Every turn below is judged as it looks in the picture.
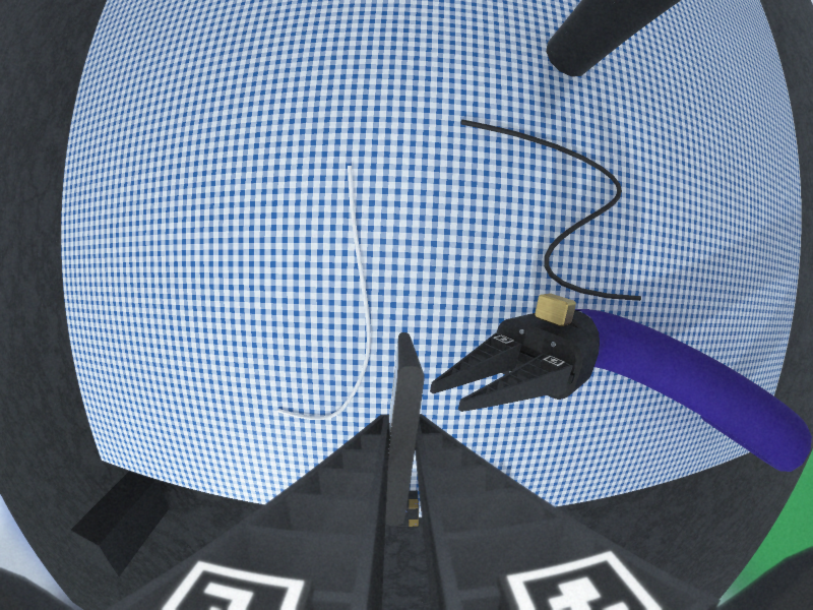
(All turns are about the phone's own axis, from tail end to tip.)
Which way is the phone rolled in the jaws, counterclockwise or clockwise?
Clockwise
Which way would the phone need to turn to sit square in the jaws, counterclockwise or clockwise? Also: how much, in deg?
Counterclockwise, 7.7 degrees
